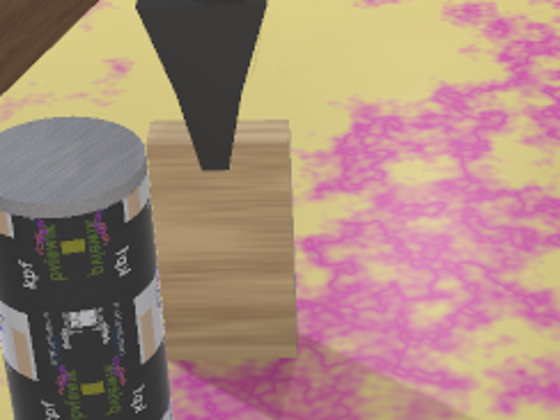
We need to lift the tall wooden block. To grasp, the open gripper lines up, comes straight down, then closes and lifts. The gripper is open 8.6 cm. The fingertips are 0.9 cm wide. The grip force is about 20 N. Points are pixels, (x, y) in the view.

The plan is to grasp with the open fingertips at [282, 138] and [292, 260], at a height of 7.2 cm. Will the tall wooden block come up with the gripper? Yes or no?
Yes
